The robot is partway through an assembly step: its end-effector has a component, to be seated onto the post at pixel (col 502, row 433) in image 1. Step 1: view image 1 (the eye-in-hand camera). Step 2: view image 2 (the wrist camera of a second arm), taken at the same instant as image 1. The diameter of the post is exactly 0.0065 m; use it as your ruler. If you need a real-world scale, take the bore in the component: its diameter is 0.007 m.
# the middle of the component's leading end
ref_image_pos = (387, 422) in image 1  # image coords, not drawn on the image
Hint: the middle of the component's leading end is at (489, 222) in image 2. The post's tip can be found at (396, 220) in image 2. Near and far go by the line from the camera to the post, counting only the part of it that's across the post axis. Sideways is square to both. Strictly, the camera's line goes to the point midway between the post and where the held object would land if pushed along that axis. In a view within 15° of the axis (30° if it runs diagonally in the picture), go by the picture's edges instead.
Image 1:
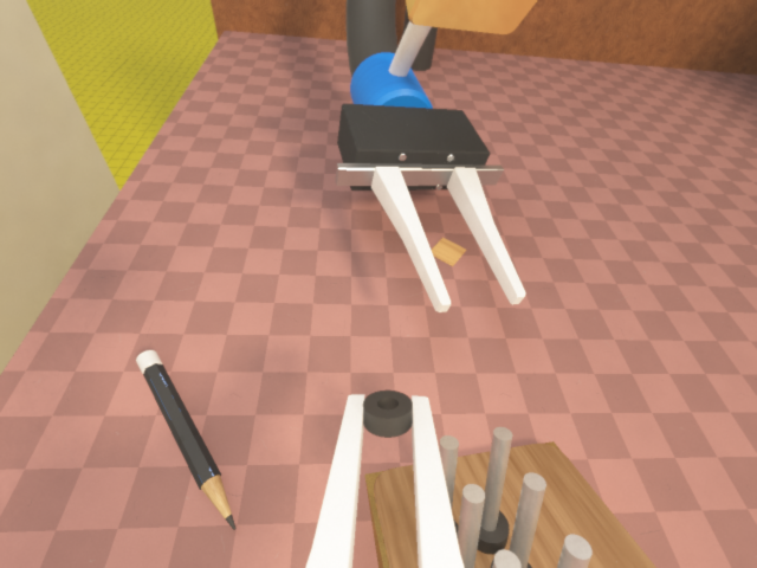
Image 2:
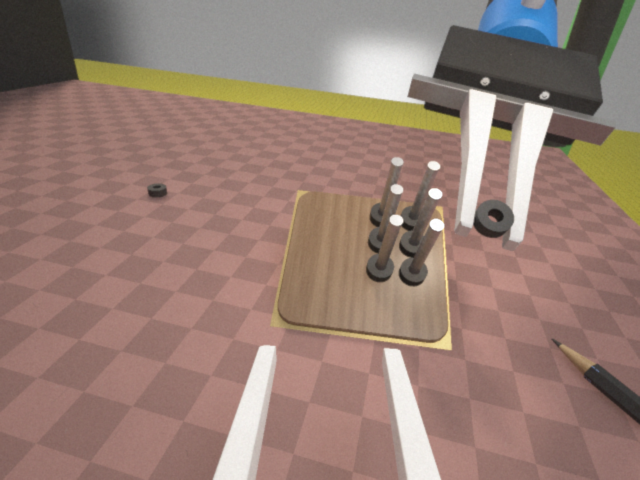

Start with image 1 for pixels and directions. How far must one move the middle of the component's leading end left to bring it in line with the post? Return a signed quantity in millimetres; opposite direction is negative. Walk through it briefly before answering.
Leading end at (387, 422), post at (502, 433)
Gap along the axis ≈ 10.4 mm
Pushed straight on, it lands at (387, 445)
Its miss has a component of 114.1 px left
Scale that way ≈ 2.95 px/mm
Offset = 114.1 / 2.95 = 38.7 mm
=> -38.7
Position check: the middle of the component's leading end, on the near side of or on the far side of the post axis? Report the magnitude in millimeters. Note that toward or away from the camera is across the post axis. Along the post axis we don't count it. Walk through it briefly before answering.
Image 1: leading end at (387, 422), post at (502, 433)
Image 2: leading end at (489, 222), post at (396, 220)
Let g be the gap along the axis, d the offset away from image 1's camera, and s the offset to the right in image 1
s ≈ -38.7 mm
In image 1 it looks -6.3 mm out along the axis: 0.74 g + 0.66 d + 0.11 s = -6.3
In image 2 it looks 12.1 mm out along the axis: 0.61 g - 0.78 d + 0.14 s = 12.1
Solving: g = 10.2 mm, d = -14.5 mm
=> near side, 14.5 mm
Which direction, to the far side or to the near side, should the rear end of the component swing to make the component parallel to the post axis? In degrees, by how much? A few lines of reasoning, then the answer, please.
If it were straight, the component would be seen about 47° from end-on
It's seen about 55° from end-on
Its rear end leans 55 - 47 = 8° to the far side, so its leading end points to the near side
=> near side, 8°
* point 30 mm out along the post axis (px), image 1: (514, 362)
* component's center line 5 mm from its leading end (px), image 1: (387, 408)
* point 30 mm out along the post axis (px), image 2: (410, 179)
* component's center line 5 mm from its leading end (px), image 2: (494, 217)
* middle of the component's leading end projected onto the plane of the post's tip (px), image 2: (480, 234)
